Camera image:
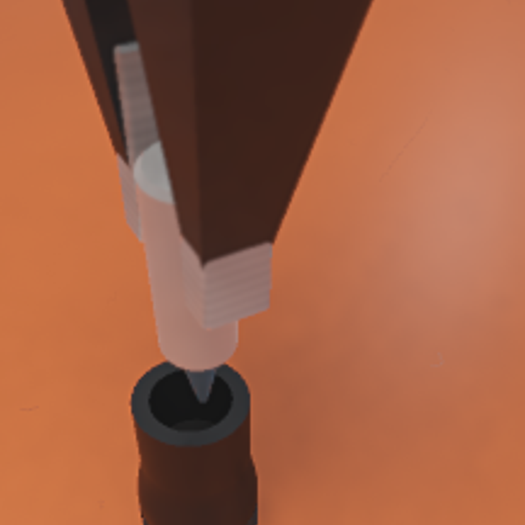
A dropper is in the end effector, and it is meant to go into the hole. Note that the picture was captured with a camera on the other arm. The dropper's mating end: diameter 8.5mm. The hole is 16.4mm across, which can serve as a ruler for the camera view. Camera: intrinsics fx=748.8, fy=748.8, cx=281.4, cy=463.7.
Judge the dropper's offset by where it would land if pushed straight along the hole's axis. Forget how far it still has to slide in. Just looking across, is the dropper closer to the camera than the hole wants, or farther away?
closer

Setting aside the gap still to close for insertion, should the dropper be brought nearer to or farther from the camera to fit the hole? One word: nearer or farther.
farther

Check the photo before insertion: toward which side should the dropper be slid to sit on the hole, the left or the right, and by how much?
The left, 2.3 mm

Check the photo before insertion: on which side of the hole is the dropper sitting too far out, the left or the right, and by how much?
The right, 2.3 mm

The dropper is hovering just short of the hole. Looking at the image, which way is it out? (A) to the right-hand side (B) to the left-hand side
A

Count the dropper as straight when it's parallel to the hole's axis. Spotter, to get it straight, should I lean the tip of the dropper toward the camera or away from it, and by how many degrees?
Toward the camera, 5°
